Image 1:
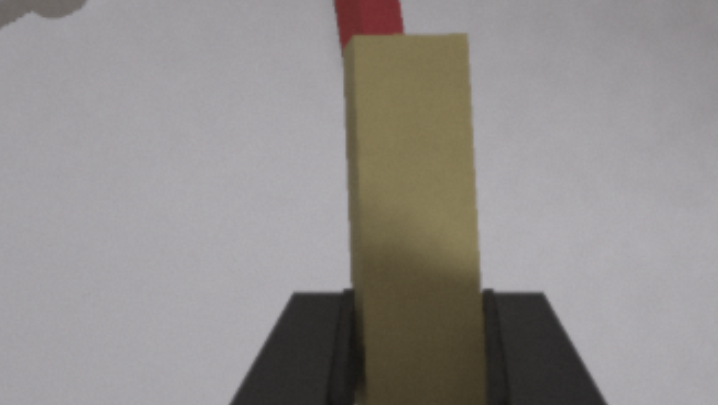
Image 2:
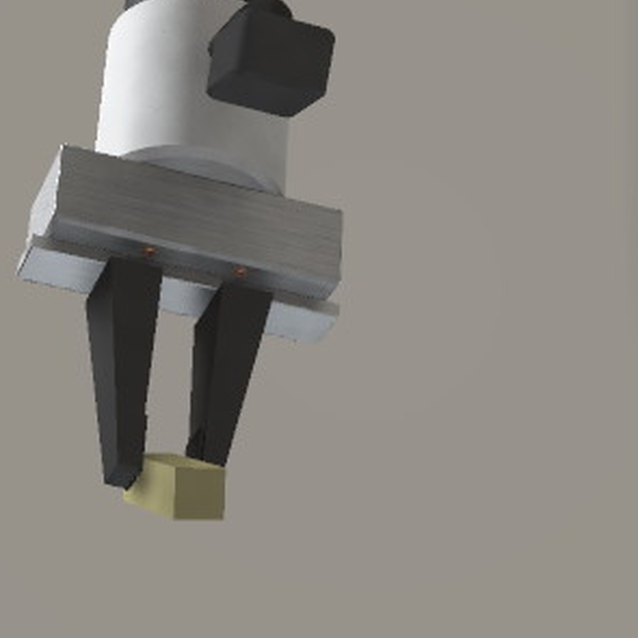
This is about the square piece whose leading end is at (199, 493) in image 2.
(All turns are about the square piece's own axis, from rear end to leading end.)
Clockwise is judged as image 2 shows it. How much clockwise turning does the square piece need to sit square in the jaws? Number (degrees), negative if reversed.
10
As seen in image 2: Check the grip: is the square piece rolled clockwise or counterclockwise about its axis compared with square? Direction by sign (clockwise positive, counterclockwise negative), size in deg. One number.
-10
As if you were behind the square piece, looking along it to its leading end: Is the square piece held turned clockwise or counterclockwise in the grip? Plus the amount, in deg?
Clockwise, 10 deg
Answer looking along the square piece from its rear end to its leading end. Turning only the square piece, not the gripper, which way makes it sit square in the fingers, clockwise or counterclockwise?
Counterclockwise
